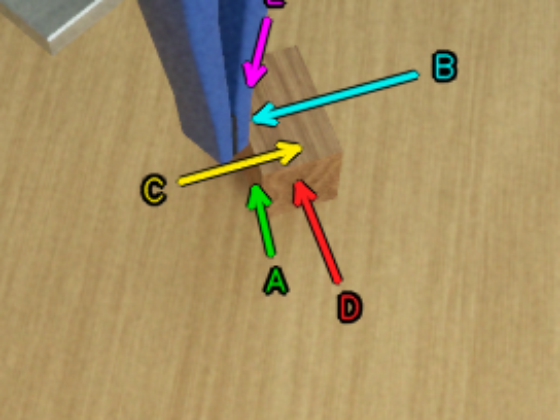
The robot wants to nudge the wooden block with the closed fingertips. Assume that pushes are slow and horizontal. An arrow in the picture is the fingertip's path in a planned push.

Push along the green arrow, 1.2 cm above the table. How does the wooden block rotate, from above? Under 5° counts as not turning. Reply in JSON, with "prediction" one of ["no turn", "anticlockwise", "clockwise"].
{"prediction": "clockwise"}
